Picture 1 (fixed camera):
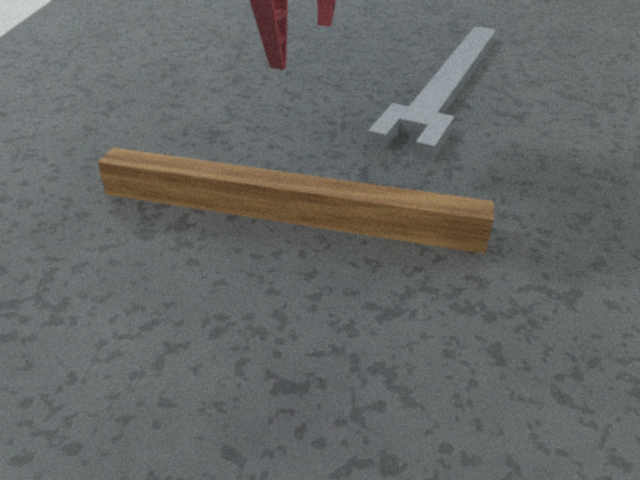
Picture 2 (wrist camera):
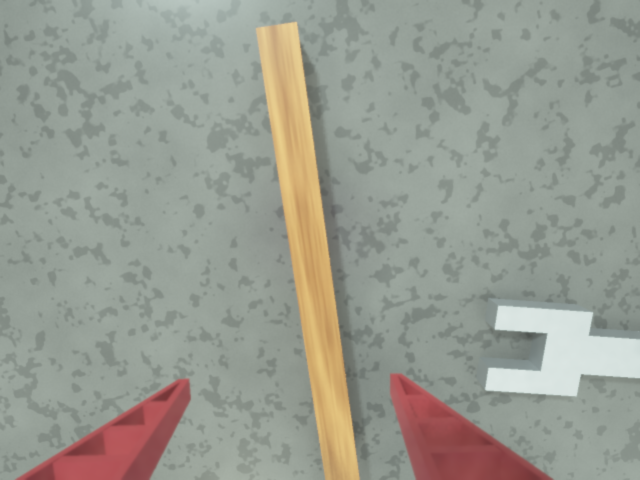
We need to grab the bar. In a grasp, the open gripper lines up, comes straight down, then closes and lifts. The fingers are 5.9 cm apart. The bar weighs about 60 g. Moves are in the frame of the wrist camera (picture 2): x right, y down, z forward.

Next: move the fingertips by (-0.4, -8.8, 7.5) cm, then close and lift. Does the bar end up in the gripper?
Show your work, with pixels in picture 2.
Open fingertips: (231, 147) and (354, 144)
Their height above the table: 1.8 cm
Way in: clear.
The fingers overlap it by 0.6 cm from their tips.
Width at the pads: 1.8 cm
Once gripped, the pads press on it about 5° from head-on.
Weight: about 60 g
Center of mass: (313, 270), 6.4 cm horizontally from the middle of where it's gripped
The pads can hold that.
Answer: Yes.

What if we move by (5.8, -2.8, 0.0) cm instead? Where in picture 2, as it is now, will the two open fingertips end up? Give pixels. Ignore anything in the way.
(385, 295) and (585, 290)

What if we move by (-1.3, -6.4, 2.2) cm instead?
(173, 183) and (341, 179)

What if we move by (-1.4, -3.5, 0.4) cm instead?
(150, 267) and (343, 262)

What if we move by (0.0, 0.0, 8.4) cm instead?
(244, 327) and (360, 323)

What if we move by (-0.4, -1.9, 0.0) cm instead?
(176, 324) and (376, 319)

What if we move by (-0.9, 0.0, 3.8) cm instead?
(197, 352) and (349, 348)

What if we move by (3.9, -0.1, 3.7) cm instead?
(321, 350) and (474, 346)
